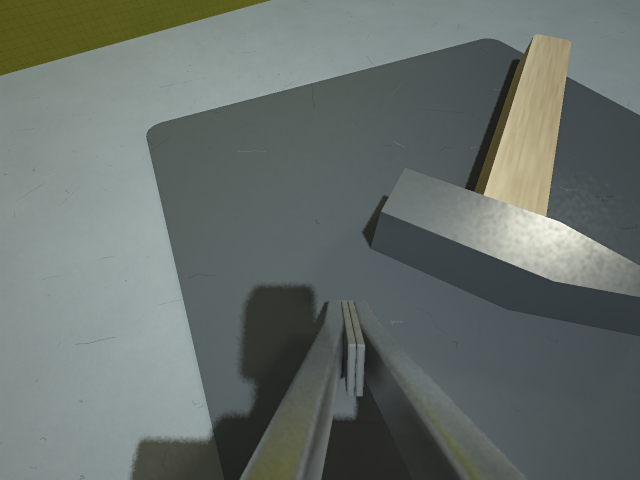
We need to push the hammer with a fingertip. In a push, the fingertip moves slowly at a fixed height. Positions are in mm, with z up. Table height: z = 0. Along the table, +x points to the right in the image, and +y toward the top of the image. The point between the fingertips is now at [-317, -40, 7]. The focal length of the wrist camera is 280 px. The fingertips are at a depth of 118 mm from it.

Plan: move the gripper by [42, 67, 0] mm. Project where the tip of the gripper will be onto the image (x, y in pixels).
[416, 198]

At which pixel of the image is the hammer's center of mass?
[492, 230]

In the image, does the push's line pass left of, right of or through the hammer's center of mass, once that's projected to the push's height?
Left of it

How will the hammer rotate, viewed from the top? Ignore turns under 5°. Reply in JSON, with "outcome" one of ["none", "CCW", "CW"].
{"outcome": "CW"}
